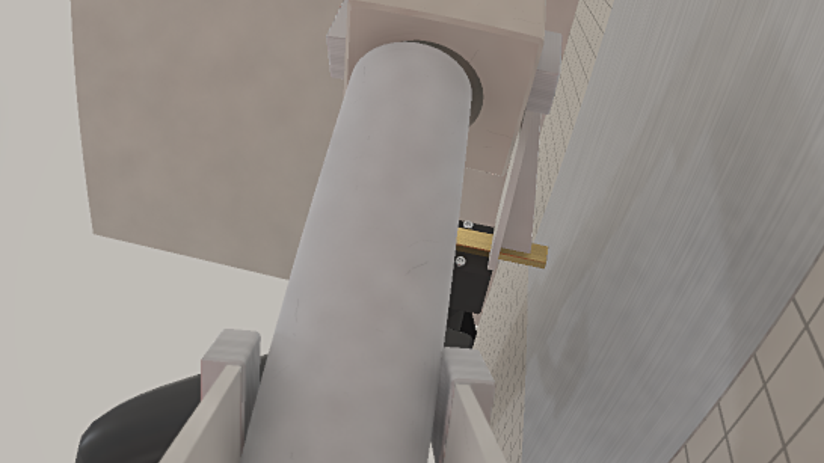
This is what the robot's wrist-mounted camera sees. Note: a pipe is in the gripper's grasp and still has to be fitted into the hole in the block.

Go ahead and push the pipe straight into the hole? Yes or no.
No. Tilt the pipe's rear end 5 degrees left and 3 degrees closer to the camera, pivoting on its tip. Shift the pipe 4 mm right. Then slide it straight in.
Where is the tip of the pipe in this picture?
(410, 91)
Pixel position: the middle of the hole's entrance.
(422, 92)
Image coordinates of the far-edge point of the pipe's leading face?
(396, 133)
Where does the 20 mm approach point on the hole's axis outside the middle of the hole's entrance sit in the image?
(409, 131)
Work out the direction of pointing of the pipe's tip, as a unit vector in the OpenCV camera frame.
[0.17, -0.85, 0.50]
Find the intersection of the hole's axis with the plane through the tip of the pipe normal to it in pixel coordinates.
(421, 95)
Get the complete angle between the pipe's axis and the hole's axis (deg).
6 degrees
